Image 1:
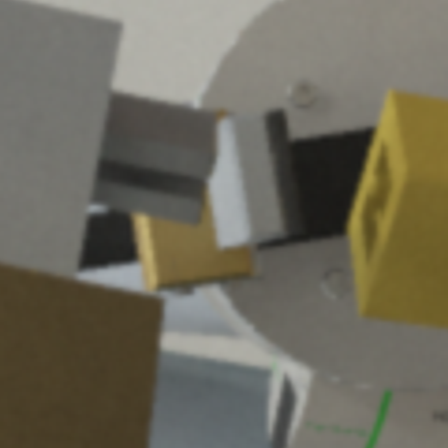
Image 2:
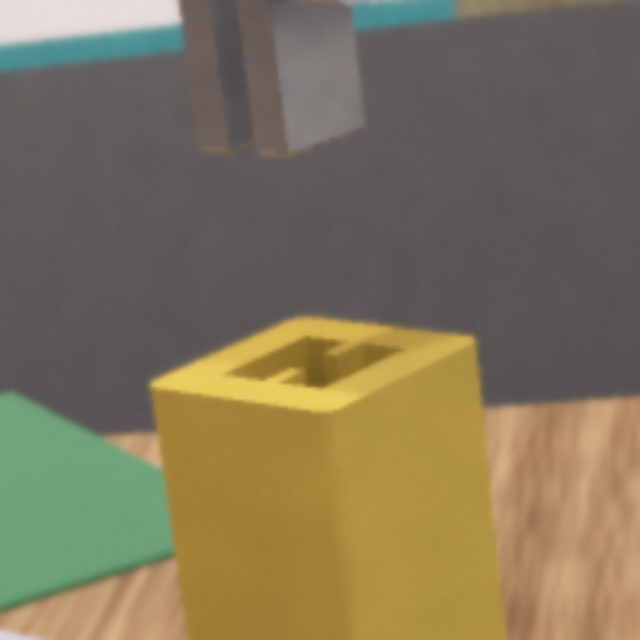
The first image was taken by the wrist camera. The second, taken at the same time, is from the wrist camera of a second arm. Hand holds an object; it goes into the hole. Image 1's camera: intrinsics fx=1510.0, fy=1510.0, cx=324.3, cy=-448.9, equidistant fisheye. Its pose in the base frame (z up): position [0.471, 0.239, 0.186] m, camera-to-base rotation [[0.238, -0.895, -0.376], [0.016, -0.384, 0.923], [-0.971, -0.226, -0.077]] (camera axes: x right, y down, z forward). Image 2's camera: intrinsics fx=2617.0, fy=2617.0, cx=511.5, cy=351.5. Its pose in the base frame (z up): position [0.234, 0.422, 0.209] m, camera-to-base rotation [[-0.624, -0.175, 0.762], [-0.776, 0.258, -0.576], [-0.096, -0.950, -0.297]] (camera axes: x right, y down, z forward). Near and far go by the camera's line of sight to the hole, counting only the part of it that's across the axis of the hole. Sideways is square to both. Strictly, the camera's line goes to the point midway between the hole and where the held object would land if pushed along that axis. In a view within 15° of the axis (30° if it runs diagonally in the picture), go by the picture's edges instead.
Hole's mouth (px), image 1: [375, 201]
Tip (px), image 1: [209, 168]
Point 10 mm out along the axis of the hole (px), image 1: [265, 181]
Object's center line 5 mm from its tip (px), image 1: [153, 157]
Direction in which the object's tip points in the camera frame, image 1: [0.97, 0.22, 0.08]
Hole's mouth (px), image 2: [313, 361]
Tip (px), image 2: [282, 140]
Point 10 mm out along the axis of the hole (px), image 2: [295, 215]
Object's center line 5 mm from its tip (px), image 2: [272, 64]
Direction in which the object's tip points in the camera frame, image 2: [0.10, 0.95, 0.30]
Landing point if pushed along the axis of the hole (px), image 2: [310, 362]
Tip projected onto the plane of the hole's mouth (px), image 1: [375, 198]
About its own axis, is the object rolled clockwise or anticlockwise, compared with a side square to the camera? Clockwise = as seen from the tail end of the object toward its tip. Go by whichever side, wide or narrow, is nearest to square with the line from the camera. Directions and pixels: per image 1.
Clockwise
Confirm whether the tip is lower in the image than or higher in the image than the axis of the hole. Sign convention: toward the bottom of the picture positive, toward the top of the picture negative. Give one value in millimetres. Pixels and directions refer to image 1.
-0.2
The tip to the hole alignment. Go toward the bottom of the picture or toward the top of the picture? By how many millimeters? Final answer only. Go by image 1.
0.2 mm down
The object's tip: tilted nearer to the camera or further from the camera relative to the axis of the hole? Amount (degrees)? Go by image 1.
0°
